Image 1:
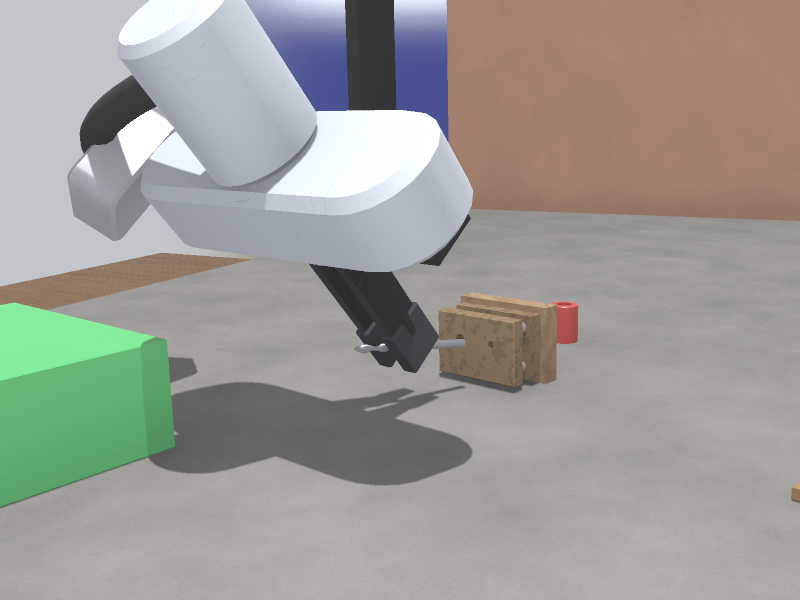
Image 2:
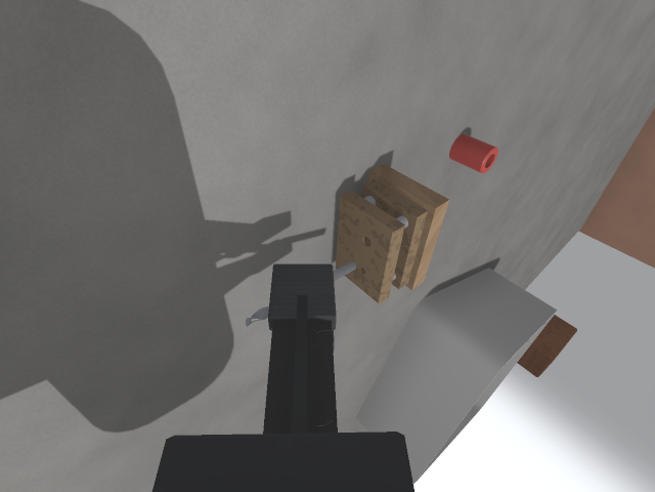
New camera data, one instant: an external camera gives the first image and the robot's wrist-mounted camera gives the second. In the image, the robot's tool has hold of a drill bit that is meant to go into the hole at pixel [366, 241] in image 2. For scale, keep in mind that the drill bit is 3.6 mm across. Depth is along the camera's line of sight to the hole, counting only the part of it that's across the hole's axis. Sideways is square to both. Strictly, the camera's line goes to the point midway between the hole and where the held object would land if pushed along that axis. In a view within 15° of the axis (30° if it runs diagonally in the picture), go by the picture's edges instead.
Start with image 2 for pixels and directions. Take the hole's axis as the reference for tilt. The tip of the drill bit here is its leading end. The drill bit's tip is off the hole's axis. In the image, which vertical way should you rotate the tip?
Up

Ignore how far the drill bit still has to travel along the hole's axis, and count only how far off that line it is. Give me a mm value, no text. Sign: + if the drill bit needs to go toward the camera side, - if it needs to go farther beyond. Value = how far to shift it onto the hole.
6

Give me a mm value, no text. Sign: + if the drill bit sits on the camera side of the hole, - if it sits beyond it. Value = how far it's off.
-6

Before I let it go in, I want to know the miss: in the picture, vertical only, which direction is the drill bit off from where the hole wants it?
Down

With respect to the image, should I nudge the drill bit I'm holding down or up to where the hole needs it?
up

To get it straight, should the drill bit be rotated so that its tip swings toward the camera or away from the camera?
Toward the camera

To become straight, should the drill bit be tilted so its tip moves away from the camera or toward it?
It should be tilted so its tip moves toward the camera.
